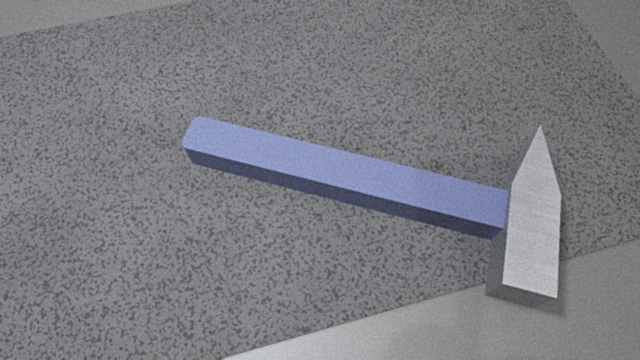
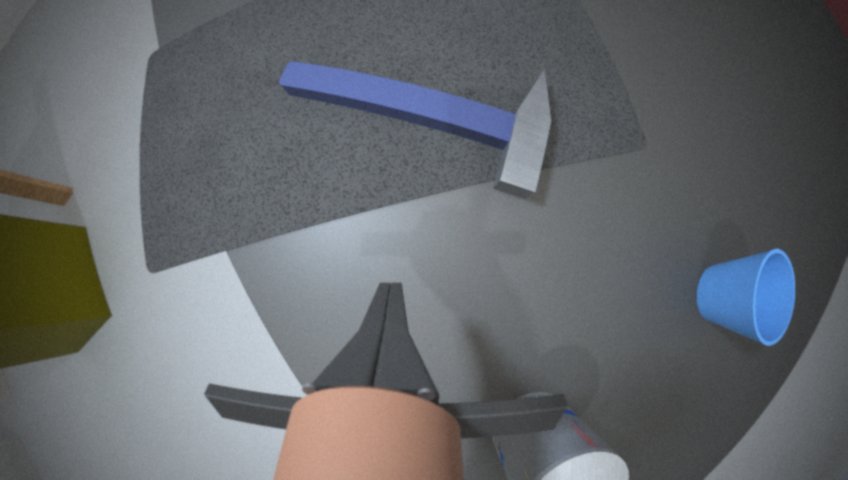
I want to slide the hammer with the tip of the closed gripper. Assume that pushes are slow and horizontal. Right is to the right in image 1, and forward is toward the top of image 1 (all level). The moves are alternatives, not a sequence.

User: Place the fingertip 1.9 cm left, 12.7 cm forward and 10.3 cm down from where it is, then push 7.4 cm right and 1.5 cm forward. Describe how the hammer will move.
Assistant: It slides, and turns clockwise by about 25° (seen from above).

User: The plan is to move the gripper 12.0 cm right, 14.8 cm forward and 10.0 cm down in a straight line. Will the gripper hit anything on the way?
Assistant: Yes

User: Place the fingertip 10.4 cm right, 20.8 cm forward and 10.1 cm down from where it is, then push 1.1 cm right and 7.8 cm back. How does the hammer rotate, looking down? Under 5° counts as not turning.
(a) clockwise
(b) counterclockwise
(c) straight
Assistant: a

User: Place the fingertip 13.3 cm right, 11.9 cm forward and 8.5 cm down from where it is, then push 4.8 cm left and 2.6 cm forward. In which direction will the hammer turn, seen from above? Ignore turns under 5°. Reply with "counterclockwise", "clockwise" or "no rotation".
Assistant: counterclockwise

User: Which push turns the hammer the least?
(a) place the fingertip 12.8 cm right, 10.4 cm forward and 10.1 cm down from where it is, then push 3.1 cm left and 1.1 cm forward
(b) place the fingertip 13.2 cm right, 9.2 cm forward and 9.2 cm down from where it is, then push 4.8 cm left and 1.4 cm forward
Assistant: (a)

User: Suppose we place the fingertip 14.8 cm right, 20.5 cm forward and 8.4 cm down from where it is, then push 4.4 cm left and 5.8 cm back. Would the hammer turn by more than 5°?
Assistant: Yes

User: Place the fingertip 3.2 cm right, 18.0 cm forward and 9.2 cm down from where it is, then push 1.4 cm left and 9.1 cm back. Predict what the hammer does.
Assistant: It slides, and turns counterclockwise by about 50° (seen from above).

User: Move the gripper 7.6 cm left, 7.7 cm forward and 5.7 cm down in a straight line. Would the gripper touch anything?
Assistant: No.
